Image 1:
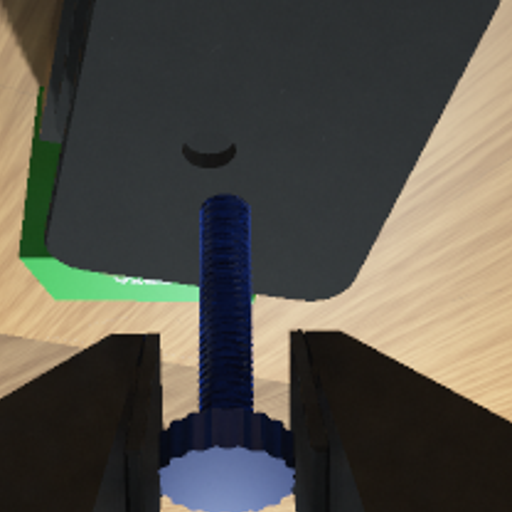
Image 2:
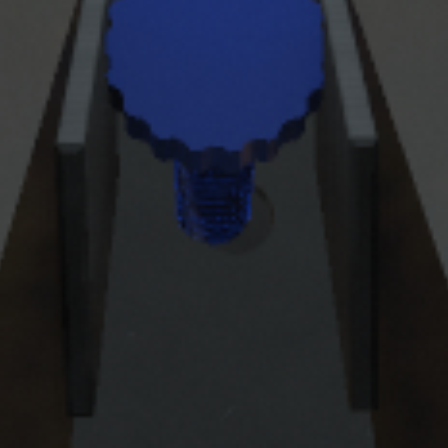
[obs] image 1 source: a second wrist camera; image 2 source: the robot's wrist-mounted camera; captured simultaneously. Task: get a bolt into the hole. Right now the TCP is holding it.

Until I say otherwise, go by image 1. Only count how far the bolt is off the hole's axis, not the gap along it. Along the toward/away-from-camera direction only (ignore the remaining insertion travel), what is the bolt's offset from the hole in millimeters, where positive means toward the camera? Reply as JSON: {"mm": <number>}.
{"mm": 3.1}

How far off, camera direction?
3.1 mm too close to the camera.

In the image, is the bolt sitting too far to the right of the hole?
Yes
